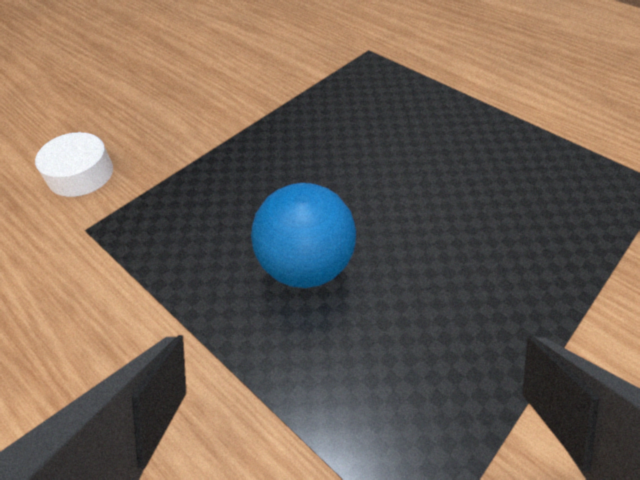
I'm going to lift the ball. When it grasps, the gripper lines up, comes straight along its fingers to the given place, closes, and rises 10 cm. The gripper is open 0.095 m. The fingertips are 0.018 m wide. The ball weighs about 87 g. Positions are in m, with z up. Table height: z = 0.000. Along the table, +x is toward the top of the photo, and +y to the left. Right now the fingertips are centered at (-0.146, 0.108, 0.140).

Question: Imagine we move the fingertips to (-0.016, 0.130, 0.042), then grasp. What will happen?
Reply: It's held firmly, and lifts cleanly.
